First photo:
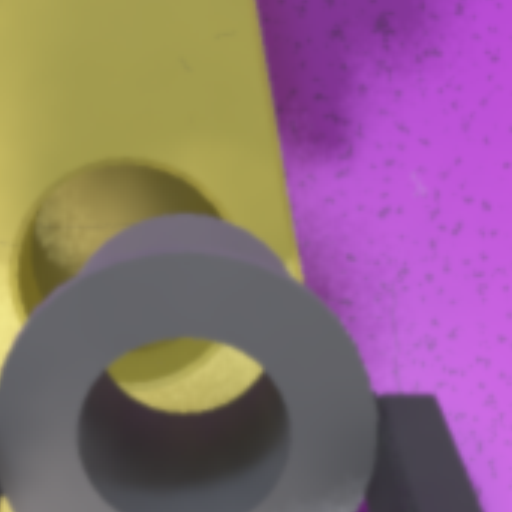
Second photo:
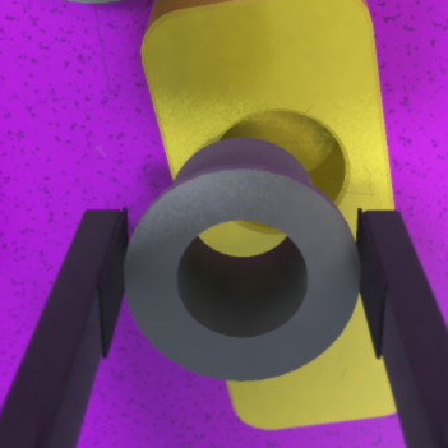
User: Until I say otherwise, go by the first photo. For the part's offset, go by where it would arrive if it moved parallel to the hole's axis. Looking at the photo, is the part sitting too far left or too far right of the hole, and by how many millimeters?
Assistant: Too far right, 6.3 mm

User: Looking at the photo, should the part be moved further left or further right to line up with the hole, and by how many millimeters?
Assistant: Further left, 6.3 mm

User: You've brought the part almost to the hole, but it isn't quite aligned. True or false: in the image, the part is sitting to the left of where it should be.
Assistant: False

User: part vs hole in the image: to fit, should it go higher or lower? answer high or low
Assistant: high

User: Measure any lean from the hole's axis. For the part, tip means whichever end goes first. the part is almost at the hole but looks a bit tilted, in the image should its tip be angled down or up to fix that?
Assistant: its tip should be angled down.

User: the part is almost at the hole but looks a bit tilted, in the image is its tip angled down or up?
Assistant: its tip is angled up.

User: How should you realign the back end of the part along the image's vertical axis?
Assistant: Tilt it up
